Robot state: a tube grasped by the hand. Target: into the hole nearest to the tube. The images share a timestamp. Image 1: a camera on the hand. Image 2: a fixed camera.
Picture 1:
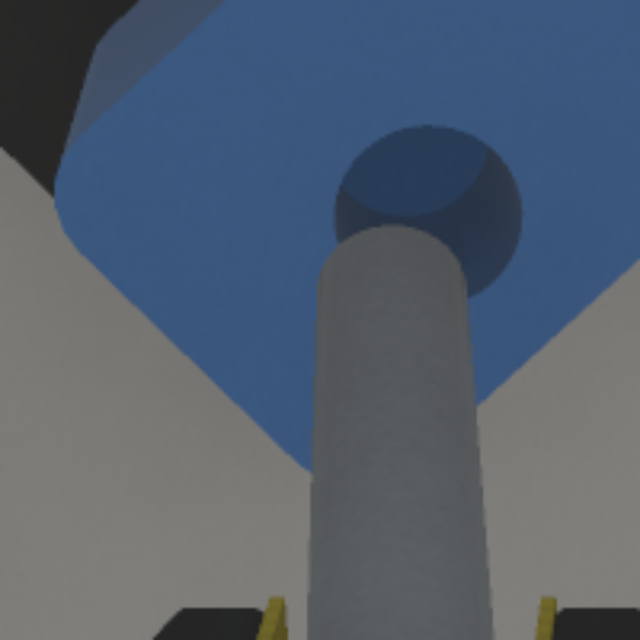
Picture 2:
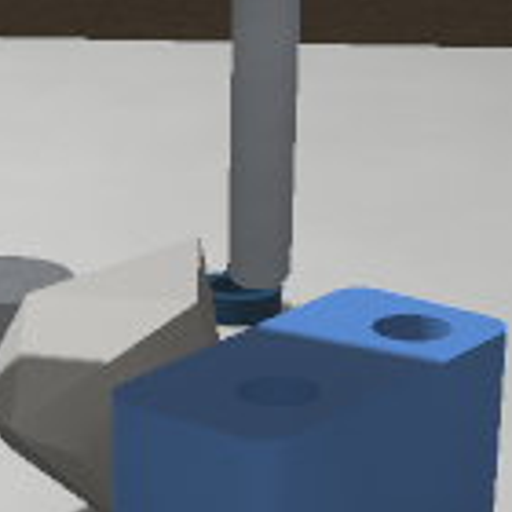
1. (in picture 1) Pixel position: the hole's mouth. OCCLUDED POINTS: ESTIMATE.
(428,217)
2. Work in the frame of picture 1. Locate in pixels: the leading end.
(391,286)
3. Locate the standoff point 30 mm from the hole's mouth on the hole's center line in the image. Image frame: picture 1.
(459,330)
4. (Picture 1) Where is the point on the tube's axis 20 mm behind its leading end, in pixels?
(395,436)
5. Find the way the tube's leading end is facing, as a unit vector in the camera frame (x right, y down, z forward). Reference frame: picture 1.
[-0.12, -0.45, 0.89]
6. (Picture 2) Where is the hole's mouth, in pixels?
(278,390)
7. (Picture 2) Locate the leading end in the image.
(258,275)
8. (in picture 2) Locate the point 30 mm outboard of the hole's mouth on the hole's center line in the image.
(284,204)
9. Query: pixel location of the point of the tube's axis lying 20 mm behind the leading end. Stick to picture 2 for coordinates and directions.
(262,156)
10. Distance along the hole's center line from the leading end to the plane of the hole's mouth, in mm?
19.0 mm
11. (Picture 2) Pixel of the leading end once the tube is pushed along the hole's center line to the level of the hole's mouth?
(255,392)
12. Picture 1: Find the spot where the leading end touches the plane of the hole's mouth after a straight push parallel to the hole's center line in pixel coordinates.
(378,218)
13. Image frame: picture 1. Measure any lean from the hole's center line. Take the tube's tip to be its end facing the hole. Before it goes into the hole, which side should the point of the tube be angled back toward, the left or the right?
It should be angled back toward the left.
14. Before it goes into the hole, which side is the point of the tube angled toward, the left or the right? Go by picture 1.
It's angled toward the right.
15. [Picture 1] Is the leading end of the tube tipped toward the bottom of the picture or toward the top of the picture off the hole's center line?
Up
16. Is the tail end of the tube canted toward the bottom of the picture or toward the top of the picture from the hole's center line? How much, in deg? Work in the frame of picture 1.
11° down
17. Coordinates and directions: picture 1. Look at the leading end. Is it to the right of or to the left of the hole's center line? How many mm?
3.6 mm left
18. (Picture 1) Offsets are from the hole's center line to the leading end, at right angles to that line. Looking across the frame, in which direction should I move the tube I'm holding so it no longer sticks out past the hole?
To the right.
